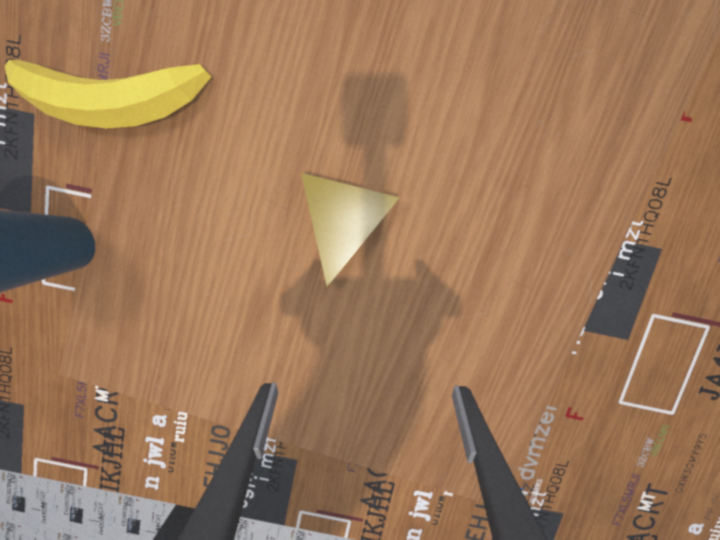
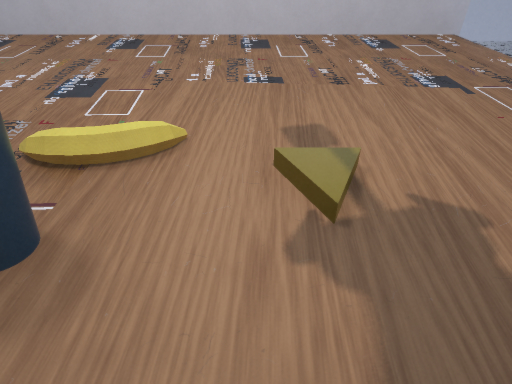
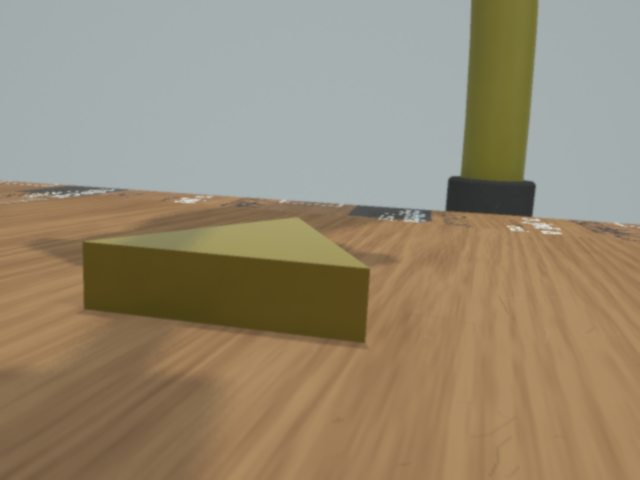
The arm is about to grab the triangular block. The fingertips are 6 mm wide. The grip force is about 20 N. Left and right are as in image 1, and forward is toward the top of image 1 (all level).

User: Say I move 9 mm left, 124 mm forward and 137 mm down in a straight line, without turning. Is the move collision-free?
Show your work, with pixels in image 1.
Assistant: Path of the gripper's tip: (364, 388) to (353, 135)
Height above the table: 157 mm to 20 mm
Nothing is in the way.
Answer: Yes
